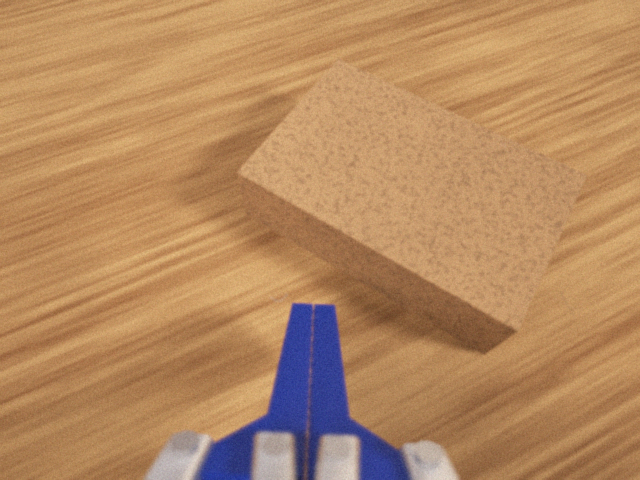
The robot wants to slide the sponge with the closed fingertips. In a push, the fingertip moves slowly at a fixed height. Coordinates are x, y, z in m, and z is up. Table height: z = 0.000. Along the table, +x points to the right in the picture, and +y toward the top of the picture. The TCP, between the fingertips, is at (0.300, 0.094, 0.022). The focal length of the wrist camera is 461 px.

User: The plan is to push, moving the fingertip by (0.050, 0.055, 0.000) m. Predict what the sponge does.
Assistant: It slides, and turns counterclockwise by about 35° (seen from above).
